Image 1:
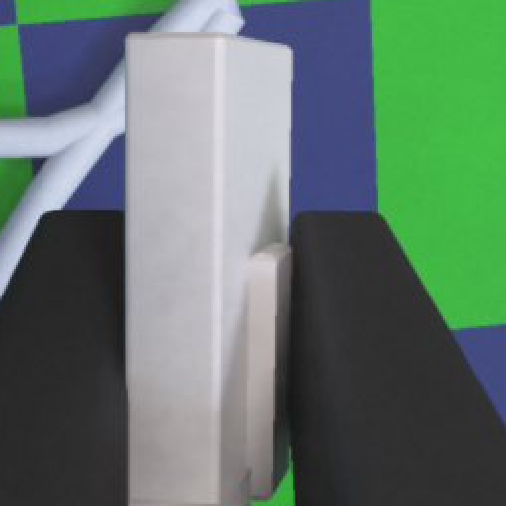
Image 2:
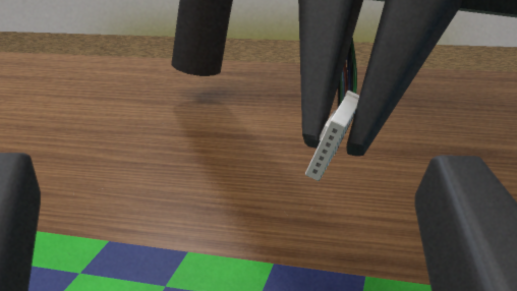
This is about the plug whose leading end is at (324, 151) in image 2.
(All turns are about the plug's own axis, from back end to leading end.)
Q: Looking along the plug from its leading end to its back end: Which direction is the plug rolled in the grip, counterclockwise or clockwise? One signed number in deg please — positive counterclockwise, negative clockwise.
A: -15.9
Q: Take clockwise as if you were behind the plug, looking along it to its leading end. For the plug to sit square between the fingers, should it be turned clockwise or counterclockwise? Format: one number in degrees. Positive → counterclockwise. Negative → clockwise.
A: -15.9
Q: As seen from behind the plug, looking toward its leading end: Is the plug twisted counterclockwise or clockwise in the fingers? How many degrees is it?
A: 15.9 degrees counterclockwise
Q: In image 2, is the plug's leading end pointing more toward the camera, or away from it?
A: toward
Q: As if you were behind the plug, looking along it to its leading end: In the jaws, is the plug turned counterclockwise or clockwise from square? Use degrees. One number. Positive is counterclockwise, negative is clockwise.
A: 15.9
